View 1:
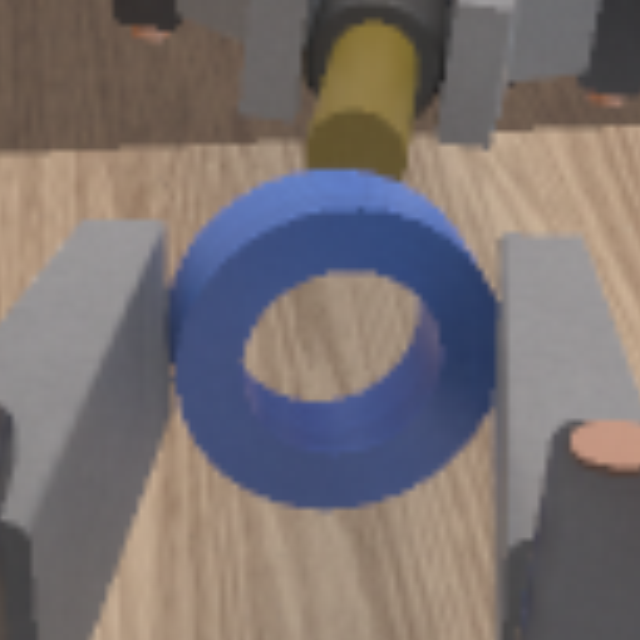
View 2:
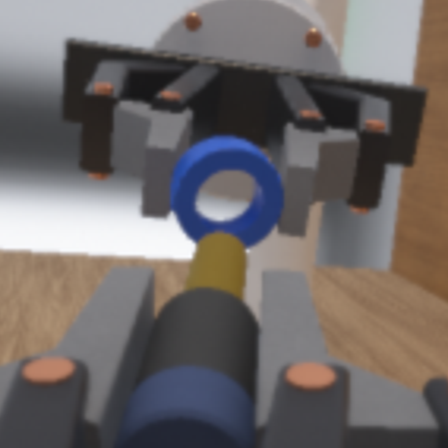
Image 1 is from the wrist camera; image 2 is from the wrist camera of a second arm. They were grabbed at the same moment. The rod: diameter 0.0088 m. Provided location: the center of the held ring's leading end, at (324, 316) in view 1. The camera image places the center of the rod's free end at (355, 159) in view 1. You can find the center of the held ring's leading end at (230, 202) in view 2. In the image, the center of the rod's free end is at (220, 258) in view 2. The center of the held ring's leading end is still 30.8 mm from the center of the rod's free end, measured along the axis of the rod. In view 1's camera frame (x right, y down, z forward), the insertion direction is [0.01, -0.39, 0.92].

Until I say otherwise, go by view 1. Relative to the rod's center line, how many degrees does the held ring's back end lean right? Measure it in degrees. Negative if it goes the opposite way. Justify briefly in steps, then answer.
Leading end at (324, 316)
10 mm back along its center line: (349, 380)
If it were straight, that would be at (311, 382)
The difference has a component of 37.4 px right
At about 15.82 px/mm, that's 37.4 / 15.82 = 2.4 mm
Its back end leans asin(2.4 / 10) = 14° that way, so its leading end points left
=> 14

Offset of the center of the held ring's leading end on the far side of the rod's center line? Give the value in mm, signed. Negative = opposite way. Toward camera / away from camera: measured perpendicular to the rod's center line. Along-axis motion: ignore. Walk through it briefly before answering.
View 1: leading end at (324, 316), rod at (355, 159)
View 2: leading end at (230, 202), rod at (220, 258)
Let g be the gap along the axis, d the offset away from view 1's camera, and s the offset to the right in view 1
s ≈ 0.1 mm
In view 1 it looks 10.9 mm out along the axis: 0.34 g + 0.94 d = 10.9
In view 2 it looks 10.9 mm out along the axis: 0.37 g - 0.91 d - 0.21 s = 10.9
Solving: g = 30.7 mm, d = 0.5 mm
=> 0.5
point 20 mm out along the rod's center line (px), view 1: (336, 250)
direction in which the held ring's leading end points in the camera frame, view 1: [-0.24, -0.38, 0.89]
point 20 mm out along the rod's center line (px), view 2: (227, 218)
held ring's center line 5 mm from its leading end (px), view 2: (225, 193)
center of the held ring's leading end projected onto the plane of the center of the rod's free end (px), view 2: (219, 260)
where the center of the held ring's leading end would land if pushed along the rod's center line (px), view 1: (355, 164)

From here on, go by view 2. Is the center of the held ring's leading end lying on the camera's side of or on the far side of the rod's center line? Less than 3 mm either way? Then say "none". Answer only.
none

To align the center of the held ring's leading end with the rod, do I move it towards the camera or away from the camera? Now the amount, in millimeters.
towards, 0.4 mm
